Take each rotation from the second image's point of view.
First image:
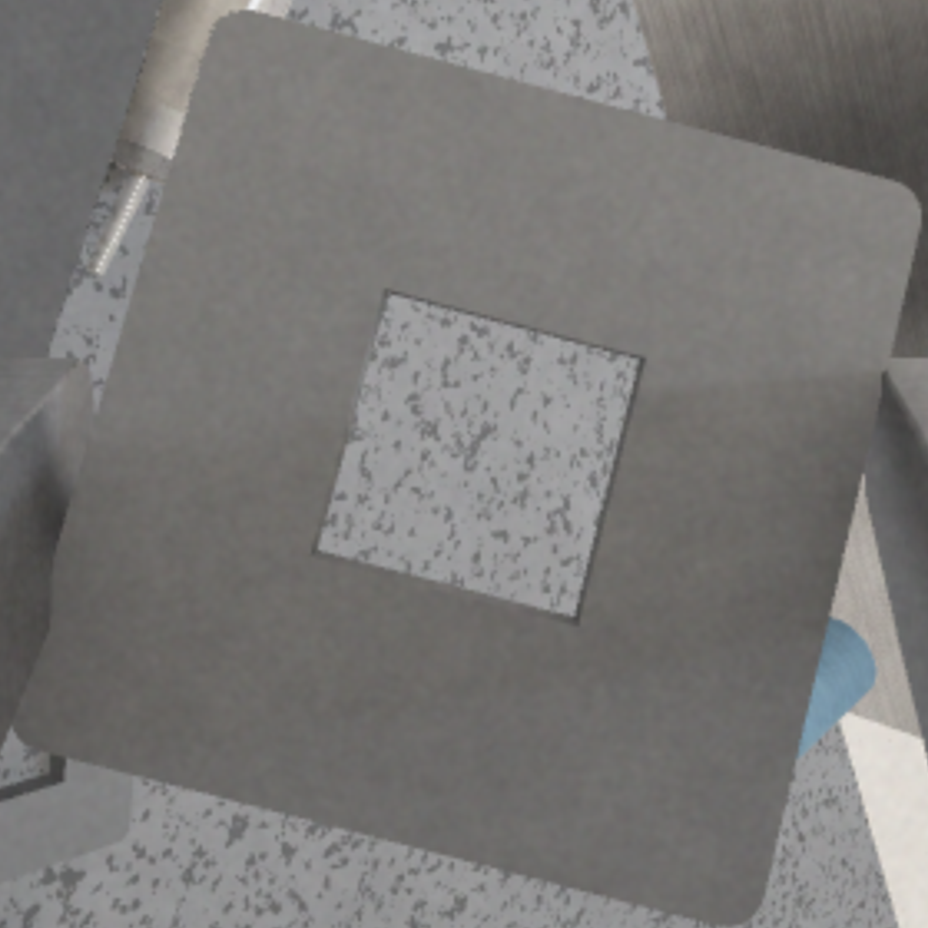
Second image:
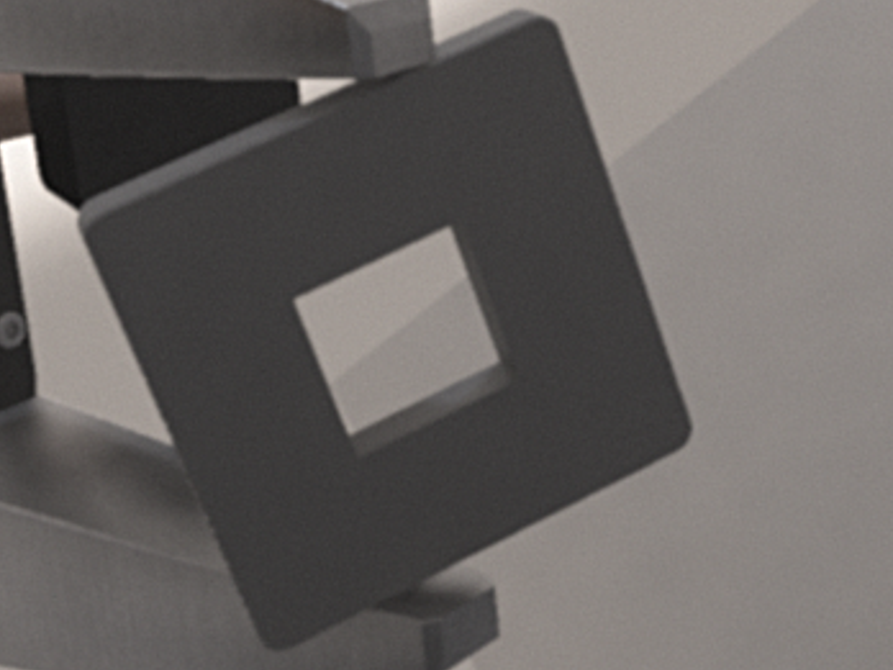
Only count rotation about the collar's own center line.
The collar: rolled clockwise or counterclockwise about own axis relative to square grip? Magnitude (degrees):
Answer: Counterclockwise, 14.6°
